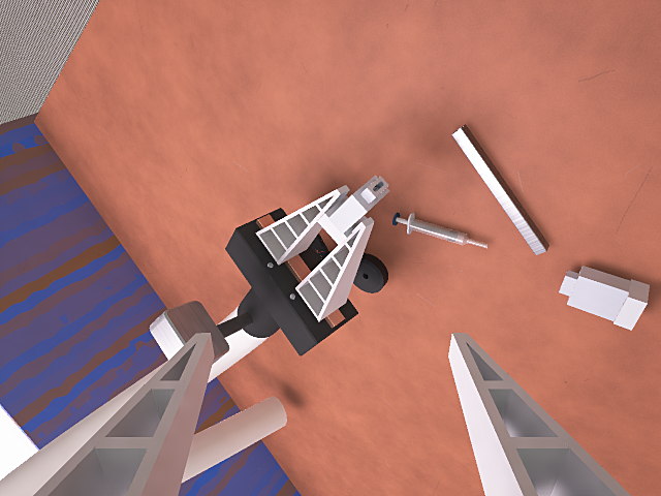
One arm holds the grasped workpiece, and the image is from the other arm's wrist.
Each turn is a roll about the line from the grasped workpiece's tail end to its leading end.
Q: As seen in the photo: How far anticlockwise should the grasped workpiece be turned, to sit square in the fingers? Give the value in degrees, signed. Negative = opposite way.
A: -10
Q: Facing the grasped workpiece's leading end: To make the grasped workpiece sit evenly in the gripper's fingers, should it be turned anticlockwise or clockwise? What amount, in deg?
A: clockwise, 10°
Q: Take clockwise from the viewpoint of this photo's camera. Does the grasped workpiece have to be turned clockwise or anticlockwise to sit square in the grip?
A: clockwise
